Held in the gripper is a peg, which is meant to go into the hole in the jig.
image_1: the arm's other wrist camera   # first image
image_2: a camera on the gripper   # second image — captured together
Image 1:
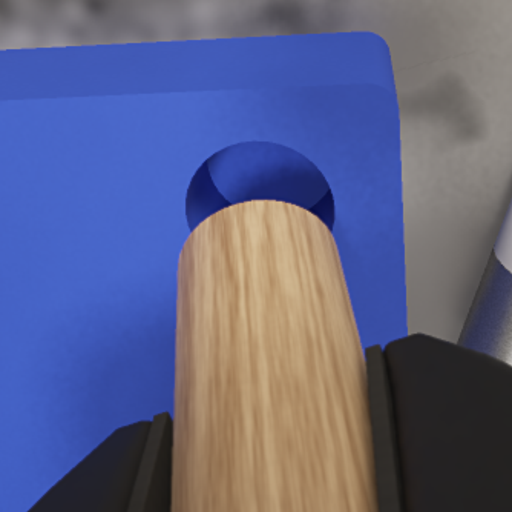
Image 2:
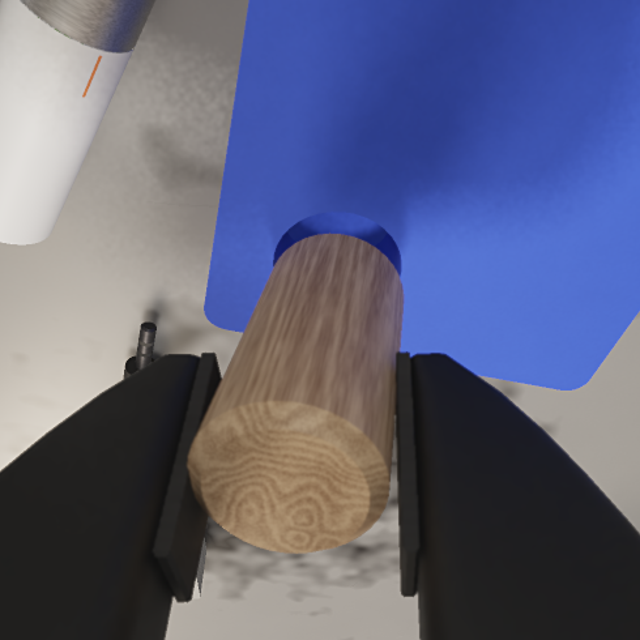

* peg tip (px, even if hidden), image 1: (257, 257)
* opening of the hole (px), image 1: (259, 210)
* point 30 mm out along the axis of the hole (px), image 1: (230, 335)
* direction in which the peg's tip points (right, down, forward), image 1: [-0.14, -0.43, 0.89]
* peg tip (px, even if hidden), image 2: (338, 292)
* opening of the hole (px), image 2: (338, 267)
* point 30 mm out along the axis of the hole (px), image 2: (340, 391)
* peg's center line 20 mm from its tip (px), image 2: (321, 356)
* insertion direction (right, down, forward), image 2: [-0.09, -0.73, 0.68]
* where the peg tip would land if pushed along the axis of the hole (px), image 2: (337, 257)
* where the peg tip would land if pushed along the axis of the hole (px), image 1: (265, 223)
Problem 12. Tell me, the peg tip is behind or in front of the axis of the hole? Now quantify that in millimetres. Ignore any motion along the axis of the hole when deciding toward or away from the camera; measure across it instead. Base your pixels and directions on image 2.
in front, 2.2 mm
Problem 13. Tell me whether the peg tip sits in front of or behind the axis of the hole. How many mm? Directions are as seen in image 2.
in front, 2.2 mm
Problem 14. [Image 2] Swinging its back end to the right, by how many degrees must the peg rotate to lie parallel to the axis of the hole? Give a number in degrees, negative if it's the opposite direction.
7
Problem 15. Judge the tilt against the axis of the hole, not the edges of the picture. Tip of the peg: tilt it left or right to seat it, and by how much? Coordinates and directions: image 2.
Left by 7°
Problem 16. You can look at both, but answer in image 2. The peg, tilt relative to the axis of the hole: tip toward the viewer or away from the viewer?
away
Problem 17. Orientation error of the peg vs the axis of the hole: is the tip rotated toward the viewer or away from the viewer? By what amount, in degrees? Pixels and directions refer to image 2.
away, 12°
